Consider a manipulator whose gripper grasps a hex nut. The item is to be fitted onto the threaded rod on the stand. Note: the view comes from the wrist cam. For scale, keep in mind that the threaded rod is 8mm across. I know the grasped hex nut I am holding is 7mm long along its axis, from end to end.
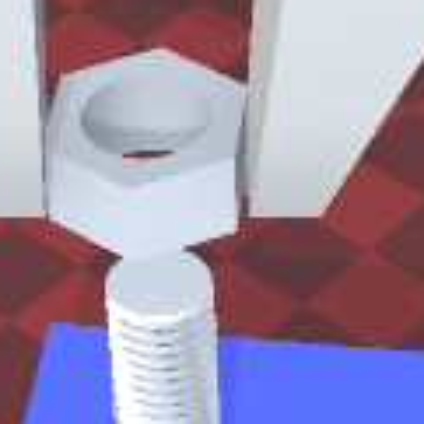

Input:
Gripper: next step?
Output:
It's lined up and straight, so guide it straight on.
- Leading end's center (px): (150, 191)
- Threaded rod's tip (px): (158, 281)
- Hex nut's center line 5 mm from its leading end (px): (146, 136)
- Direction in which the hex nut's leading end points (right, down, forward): [0.06, 0.77, 0.64]
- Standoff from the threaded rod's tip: 8.6 mm
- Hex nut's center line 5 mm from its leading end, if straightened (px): (146, 136)
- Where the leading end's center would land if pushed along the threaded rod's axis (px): (155, 281)
